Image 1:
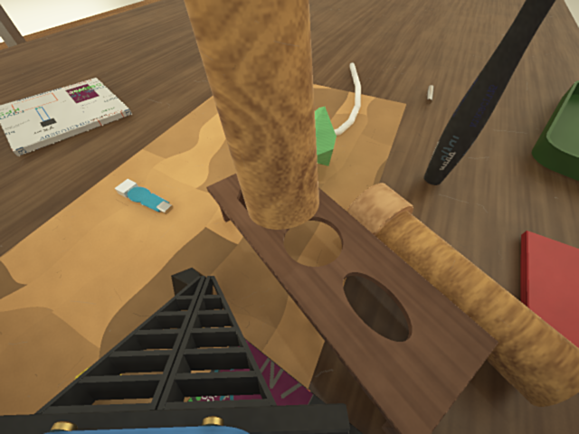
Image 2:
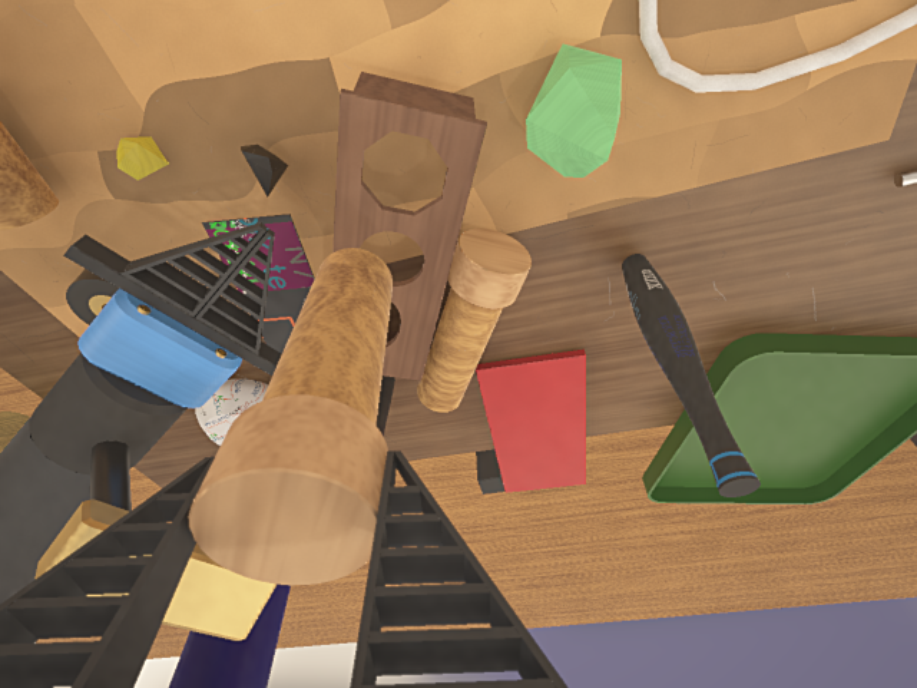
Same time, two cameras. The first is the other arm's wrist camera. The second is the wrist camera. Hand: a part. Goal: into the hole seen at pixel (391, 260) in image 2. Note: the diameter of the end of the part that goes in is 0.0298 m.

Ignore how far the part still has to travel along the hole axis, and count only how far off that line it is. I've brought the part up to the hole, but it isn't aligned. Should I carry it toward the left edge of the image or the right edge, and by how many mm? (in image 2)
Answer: The right edge, 13.3 mm
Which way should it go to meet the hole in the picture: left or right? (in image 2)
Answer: Right
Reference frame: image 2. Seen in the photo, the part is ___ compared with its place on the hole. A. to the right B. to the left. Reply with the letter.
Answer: B
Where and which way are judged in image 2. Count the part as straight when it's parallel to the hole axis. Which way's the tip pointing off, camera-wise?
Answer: Away from the camera.
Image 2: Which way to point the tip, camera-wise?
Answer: Toward the camera.
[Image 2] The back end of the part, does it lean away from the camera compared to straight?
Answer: No
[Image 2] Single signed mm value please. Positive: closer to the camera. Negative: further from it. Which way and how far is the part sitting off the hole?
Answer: 7.0
